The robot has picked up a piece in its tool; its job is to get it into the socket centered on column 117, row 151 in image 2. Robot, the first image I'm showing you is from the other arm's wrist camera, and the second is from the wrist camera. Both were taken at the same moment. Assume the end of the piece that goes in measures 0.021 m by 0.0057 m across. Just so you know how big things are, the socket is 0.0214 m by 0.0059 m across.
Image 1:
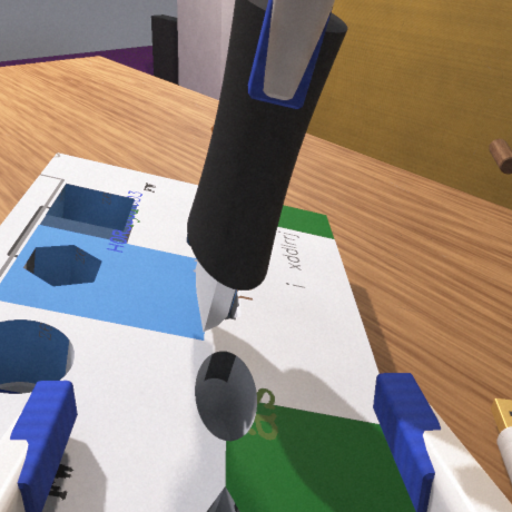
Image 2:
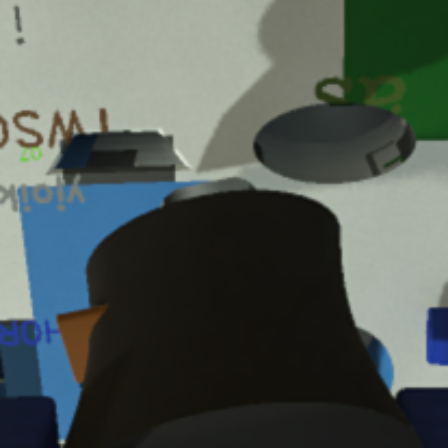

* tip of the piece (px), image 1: (207, 311)
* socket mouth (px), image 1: (227, 298)
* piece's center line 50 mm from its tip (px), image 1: (260, 114)
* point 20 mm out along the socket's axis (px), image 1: (246, 235)
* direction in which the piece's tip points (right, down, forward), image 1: [-0.22, 0.80, 0.55]
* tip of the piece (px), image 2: (208, 194)
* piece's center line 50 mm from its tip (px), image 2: (221, 370)
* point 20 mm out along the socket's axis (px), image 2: (103, 197)
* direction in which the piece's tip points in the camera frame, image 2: [-0.05, -0.39, 0.92]
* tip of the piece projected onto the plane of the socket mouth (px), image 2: (208, 182)
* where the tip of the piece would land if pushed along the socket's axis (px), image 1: (203, 327)
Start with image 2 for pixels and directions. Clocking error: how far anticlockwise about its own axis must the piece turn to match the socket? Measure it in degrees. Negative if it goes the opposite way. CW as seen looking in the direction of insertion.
-10
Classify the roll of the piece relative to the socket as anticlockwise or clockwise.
anticlockwise
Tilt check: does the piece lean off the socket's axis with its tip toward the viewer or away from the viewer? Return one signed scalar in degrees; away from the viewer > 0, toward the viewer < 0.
-1
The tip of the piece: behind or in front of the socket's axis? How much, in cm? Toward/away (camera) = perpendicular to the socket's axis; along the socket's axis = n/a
behind, 0.3 cm
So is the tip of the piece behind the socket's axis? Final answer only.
yes
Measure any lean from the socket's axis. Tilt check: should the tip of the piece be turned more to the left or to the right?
right
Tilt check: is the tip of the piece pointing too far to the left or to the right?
left
